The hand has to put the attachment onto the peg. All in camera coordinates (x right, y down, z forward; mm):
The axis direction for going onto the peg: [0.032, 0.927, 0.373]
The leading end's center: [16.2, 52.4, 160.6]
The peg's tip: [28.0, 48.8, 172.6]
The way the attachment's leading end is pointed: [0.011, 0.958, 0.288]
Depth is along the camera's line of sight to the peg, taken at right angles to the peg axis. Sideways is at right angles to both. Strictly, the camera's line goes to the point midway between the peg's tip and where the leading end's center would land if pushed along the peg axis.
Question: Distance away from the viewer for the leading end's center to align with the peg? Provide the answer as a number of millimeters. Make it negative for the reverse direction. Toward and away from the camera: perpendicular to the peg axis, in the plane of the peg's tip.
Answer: 14
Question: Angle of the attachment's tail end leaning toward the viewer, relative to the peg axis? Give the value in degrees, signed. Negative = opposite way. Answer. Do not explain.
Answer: -5
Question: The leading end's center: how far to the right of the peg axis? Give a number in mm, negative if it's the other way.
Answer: -10
